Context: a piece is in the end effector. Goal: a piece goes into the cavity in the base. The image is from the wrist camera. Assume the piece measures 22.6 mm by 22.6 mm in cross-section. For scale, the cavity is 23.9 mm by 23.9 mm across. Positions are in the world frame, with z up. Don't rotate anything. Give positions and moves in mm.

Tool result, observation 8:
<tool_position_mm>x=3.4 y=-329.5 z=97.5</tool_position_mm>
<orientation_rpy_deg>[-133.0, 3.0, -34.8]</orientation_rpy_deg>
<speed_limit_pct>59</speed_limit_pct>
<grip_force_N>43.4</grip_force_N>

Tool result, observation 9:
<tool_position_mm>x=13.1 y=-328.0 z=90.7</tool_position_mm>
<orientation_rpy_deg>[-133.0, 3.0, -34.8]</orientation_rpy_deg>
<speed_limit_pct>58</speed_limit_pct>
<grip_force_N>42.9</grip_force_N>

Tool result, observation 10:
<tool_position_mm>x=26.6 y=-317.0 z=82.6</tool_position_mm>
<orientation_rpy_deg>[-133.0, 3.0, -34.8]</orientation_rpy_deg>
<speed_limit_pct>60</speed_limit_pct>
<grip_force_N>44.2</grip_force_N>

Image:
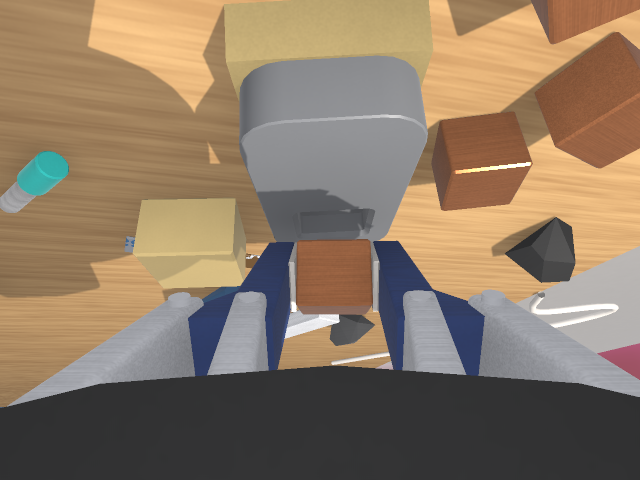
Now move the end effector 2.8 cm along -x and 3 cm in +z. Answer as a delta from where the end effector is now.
x=-28.0 y=0.0 z=30.0
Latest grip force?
44.2 N
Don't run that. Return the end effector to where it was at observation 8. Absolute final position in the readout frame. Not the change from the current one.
x=3.4 y=-329.5 z=97.5
